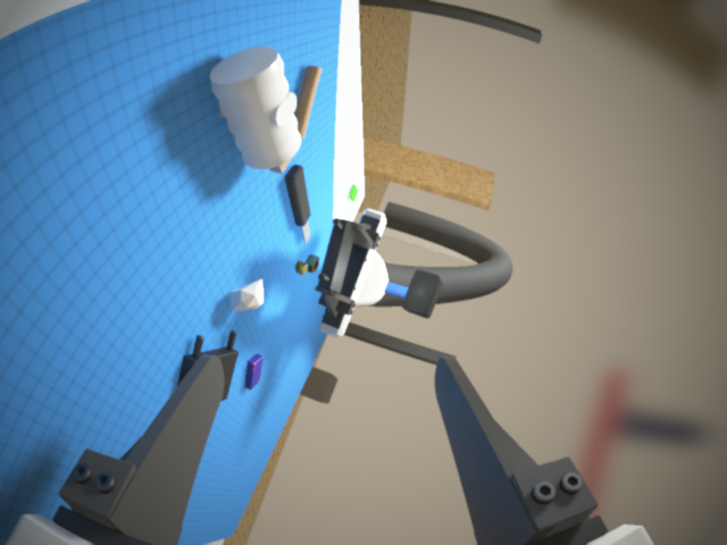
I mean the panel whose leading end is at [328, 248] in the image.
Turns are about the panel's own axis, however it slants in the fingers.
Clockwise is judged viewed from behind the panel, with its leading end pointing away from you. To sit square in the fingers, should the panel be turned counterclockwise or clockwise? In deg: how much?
7.2 degrees counterclockwise
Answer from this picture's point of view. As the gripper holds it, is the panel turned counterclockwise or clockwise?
counterclockwise
